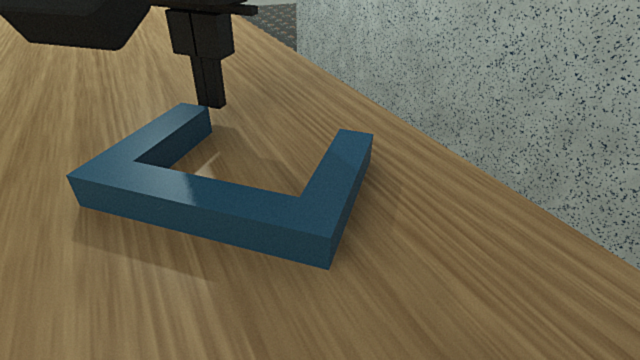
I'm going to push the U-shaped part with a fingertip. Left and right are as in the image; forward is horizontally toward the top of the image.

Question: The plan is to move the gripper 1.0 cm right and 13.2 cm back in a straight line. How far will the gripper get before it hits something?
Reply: About 1.6 cm
